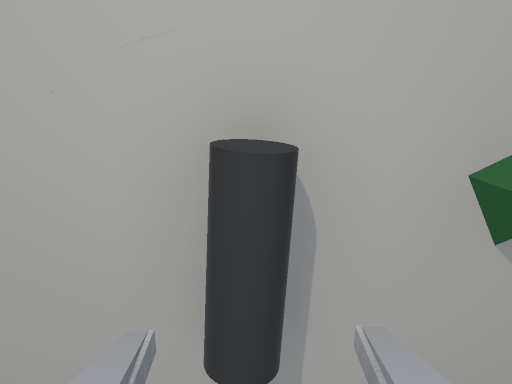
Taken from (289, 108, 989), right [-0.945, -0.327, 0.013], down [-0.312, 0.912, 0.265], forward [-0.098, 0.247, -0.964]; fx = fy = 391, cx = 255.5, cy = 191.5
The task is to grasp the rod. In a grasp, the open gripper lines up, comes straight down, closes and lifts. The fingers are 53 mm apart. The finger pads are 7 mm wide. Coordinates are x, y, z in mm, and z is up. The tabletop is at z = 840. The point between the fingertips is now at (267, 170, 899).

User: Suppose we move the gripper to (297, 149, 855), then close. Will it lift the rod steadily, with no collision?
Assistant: No

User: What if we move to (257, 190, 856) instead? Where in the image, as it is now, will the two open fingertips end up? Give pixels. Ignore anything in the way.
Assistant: (191, 319) and (328, 316)
